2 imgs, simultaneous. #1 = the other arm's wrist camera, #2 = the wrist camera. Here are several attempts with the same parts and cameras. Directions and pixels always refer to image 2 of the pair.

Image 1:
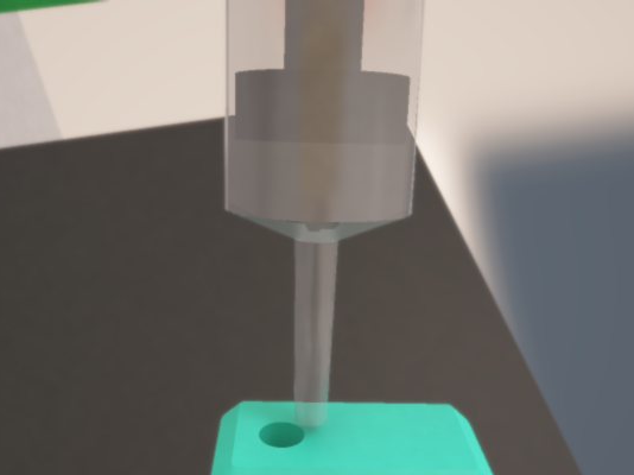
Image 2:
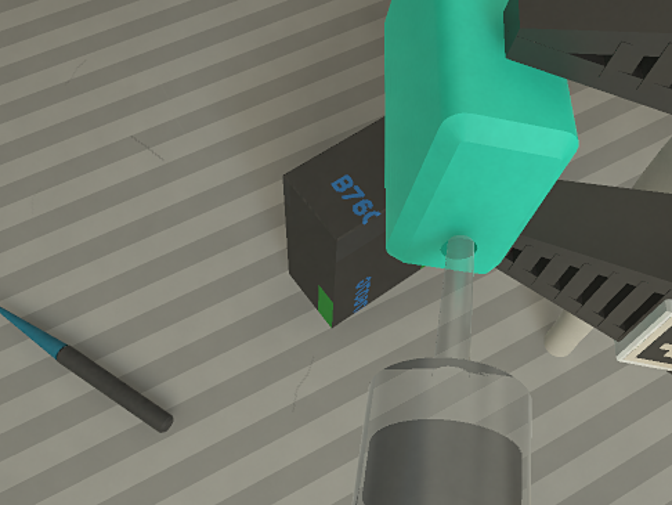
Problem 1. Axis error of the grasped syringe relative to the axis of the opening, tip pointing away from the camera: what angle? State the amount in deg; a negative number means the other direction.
+3

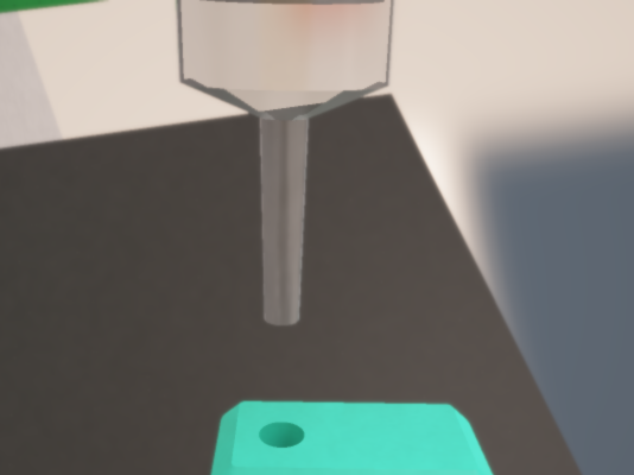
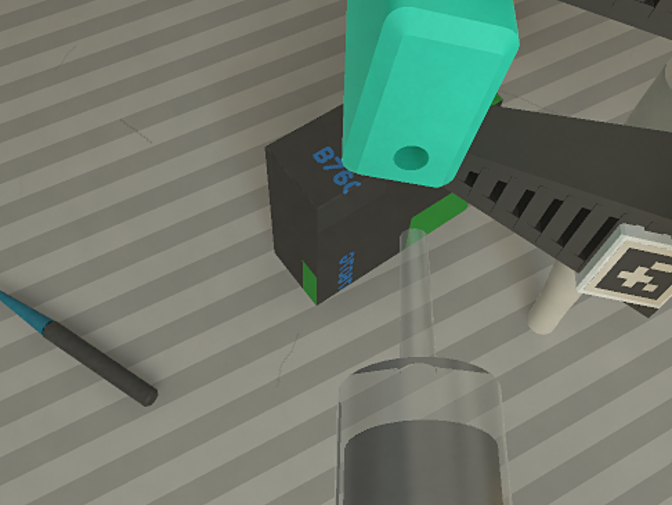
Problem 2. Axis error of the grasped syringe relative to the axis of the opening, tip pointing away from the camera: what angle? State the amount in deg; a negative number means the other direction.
0

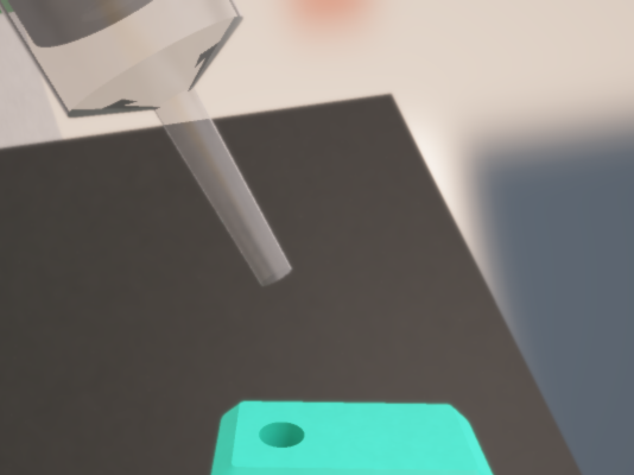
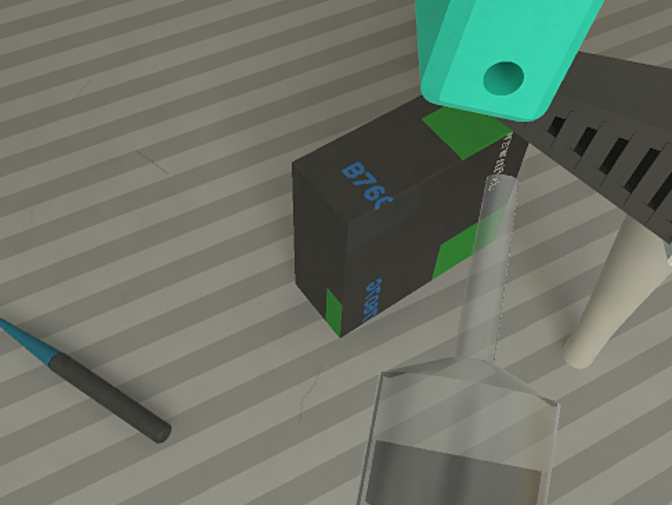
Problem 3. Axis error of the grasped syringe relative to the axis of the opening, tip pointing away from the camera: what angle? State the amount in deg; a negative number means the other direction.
-25

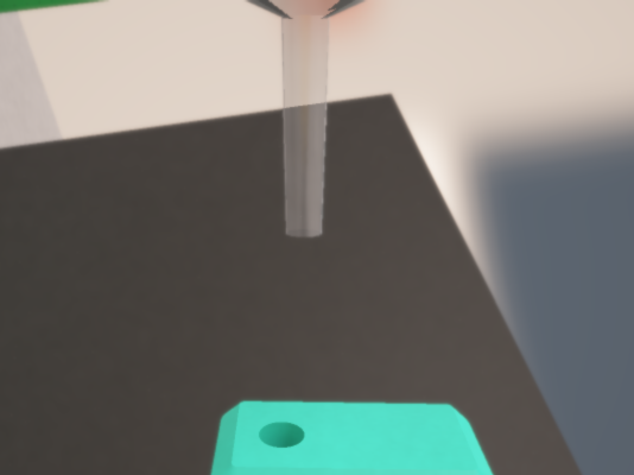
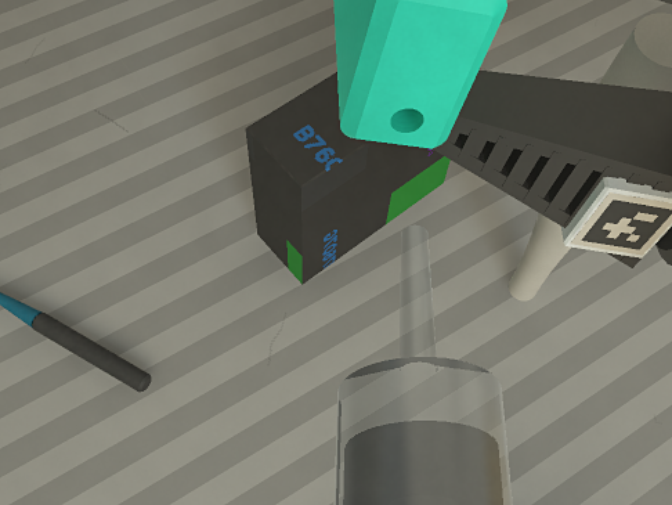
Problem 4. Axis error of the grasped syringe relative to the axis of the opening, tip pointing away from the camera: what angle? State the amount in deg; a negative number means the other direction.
0
